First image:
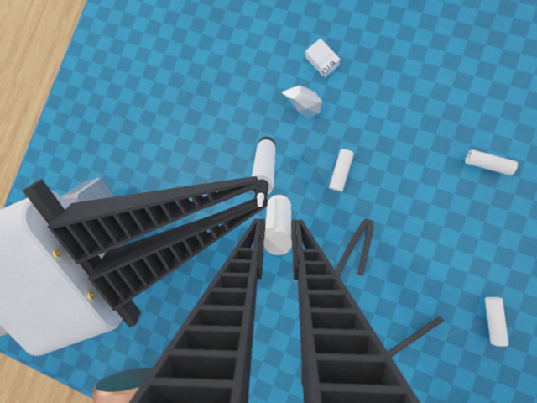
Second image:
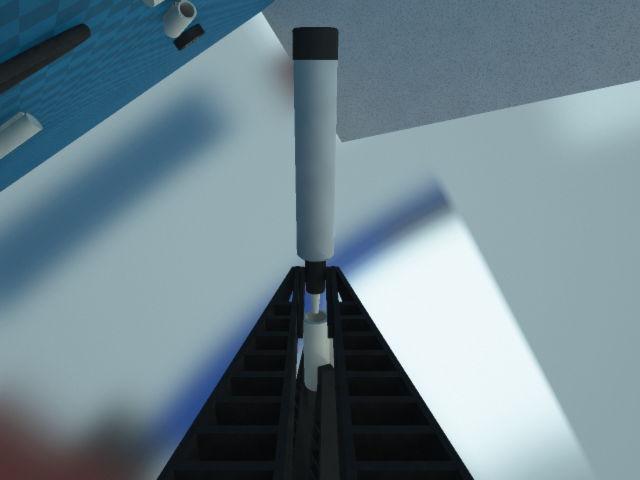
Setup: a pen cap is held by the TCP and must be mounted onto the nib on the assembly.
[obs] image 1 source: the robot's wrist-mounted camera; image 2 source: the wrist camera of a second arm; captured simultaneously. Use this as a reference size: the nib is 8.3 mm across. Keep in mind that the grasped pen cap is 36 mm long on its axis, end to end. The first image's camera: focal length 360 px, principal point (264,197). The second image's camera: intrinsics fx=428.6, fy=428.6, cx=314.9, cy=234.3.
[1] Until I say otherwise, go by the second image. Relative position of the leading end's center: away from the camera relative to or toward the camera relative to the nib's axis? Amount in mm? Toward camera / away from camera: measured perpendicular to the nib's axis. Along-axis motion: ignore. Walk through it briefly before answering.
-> The second image: leading end at (316,316), nib at (315,312)
The first image: leading end at (279,205), nib at (259,204)
Let g be the gap along the axis, d the offset away from the second image's camera, and s the offset to the right in the second image
s ≈ 0.4 mm
In the second image it looks 1.8 mm out along the axis: 0.85 g - 0.53 d = 1.8
In the first image it looks 9.9 mm across the axis (right is positive): 0.88 d - 0.48 s = 9.9
Solving: g = 9.3 mm, d = 11.5 mm
So: Away, 11.5 mm
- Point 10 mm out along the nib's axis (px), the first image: (258,213)
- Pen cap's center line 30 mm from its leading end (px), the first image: (278,236)
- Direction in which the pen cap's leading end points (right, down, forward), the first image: [0.05, -0.43, 0.90]
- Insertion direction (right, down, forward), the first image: [0.04, -0.45, 0.89]
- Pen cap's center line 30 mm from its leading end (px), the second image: (317,372)
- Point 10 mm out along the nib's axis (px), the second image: (315,332)
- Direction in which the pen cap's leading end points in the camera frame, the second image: [-0.02, -0.93, -0.37]
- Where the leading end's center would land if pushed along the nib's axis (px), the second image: (316,297)
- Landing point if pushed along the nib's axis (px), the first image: (279,197)
